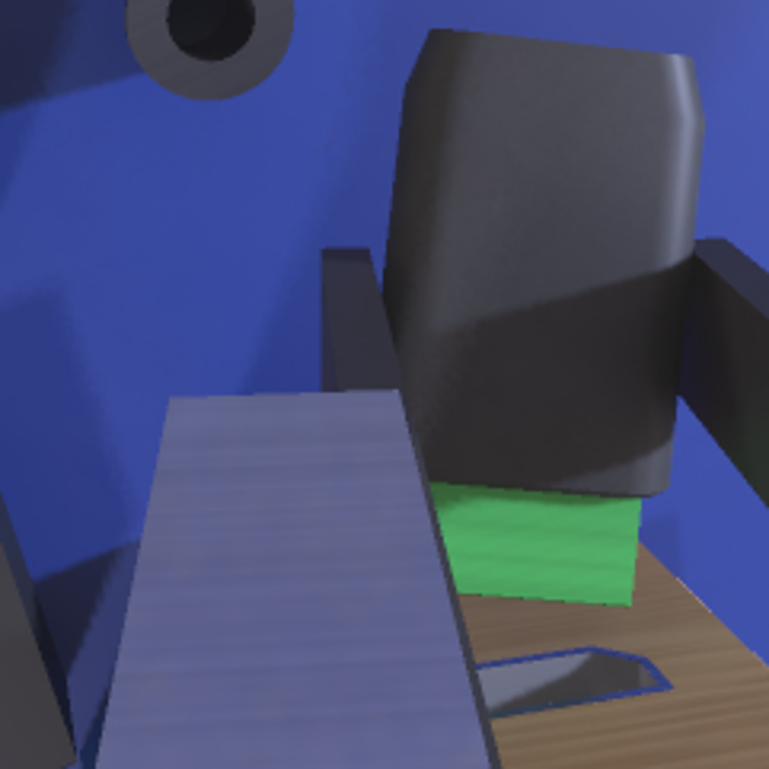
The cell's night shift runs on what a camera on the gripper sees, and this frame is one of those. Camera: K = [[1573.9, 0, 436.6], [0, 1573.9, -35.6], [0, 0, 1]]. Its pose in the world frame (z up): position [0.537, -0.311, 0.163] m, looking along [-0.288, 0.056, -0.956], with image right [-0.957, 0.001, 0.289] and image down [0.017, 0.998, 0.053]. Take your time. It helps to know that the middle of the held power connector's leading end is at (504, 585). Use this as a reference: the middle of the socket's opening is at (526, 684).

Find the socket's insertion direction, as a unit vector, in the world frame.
[0.00, 1.00, 0.00]
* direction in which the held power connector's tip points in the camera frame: [-0.11, 0.99, -0.07]
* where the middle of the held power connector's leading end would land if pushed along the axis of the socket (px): (504, 658)
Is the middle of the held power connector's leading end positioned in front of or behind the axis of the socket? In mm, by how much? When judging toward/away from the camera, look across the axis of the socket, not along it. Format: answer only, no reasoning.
behind, 4.6 mm
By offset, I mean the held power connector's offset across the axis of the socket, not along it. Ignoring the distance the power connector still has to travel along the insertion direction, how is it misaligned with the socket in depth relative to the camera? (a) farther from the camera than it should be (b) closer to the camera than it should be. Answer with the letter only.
a
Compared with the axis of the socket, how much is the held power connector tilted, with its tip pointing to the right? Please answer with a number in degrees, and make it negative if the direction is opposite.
-6.0
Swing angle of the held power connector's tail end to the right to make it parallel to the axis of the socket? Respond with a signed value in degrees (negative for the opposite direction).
-6.0
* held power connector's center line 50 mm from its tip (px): (560, 57)
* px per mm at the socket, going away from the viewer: 5.6
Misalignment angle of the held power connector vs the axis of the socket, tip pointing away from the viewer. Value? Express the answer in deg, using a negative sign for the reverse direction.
-7.3
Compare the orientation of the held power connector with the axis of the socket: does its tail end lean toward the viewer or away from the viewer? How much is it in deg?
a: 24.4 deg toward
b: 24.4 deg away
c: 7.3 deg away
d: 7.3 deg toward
c
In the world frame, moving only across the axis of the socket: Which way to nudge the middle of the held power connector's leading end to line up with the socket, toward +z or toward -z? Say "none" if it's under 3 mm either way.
+z
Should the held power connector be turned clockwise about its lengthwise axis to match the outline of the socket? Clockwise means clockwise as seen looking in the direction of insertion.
no
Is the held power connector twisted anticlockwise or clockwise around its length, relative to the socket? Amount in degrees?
clockwise, 10.9 deg
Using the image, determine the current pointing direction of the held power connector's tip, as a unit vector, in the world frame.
[0.14, 0.99, 0.08]
